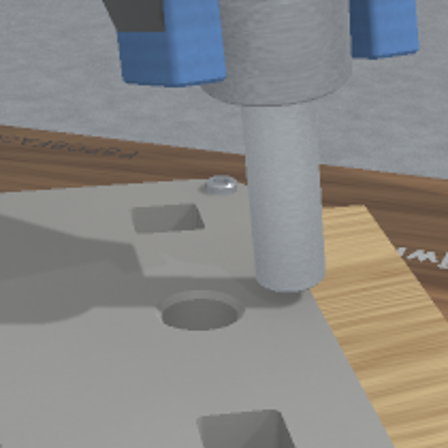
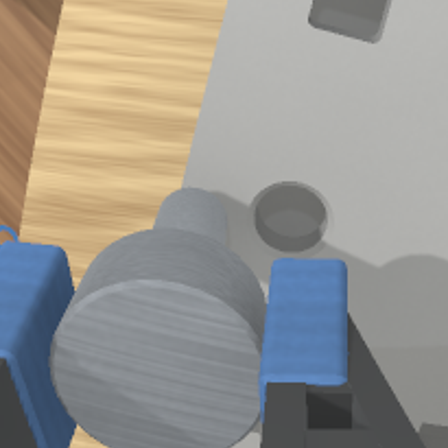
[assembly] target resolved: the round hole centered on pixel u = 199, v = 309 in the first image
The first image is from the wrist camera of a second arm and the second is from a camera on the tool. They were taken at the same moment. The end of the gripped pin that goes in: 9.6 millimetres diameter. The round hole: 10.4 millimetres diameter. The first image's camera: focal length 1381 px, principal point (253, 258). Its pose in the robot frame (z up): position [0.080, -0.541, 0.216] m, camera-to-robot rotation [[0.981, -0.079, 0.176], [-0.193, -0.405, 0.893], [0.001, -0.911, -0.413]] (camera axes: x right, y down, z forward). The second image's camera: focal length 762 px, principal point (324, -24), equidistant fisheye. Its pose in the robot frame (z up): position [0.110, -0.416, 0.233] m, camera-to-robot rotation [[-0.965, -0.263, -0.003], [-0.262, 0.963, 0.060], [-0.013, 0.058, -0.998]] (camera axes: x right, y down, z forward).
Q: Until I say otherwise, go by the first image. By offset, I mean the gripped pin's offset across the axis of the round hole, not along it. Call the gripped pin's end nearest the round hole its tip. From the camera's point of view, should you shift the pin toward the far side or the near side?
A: The near side

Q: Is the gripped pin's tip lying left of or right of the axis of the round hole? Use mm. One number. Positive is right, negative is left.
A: +12.4

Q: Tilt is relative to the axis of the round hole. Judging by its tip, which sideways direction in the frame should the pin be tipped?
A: Left

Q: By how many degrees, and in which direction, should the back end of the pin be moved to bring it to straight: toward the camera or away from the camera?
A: 4°, away from the camera
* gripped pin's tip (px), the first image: (291, 277)
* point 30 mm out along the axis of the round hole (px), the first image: (196, 95)
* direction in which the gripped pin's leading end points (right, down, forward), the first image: [0.08, 0.88, 0.47]
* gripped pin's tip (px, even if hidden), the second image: (192, 218)
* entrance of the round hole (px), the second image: (290, 222)
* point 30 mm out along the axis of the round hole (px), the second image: (274, 327)
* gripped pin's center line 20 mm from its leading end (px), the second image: (179, 278)
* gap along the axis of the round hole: 2.5 mm
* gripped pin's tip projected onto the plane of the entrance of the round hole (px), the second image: (195, 212)
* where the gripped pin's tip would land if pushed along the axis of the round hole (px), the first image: (290, 293)

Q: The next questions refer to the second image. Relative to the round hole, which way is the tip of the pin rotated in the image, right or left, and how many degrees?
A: Left, 5 degrees

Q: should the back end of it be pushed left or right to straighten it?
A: left

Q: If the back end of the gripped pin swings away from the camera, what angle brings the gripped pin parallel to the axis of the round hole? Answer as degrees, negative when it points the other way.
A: +3

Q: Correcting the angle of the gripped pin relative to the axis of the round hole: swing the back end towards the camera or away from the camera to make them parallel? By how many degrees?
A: 3° away
